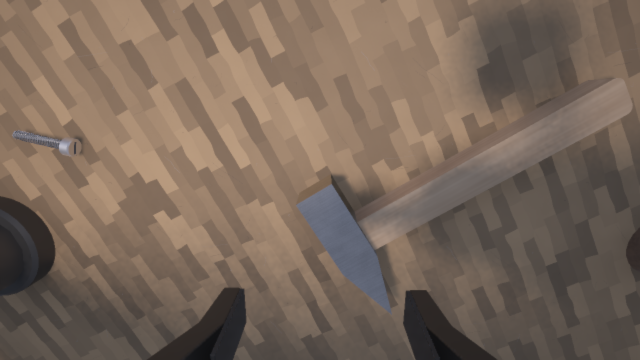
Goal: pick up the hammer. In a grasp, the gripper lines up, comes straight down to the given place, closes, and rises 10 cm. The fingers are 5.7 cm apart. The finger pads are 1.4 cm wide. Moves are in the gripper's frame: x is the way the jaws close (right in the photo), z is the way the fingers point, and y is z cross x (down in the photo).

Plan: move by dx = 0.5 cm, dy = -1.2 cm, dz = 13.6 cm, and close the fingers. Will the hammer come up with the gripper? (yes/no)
no

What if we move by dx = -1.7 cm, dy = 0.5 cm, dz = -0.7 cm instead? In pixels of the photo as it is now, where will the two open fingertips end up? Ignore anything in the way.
[191, 328] and [357, 330]

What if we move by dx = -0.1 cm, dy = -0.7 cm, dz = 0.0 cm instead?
[242, 287] and [403, 289]
